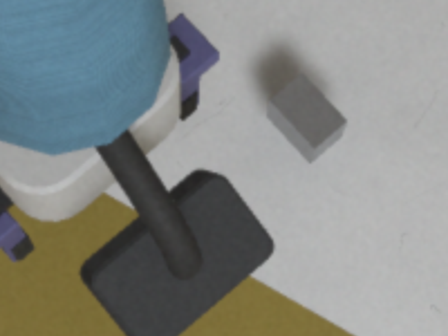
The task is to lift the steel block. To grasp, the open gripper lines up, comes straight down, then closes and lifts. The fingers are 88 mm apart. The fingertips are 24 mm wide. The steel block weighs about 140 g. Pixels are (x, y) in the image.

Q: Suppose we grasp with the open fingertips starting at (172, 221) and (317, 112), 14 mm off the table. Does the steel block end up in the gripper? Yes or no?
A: No
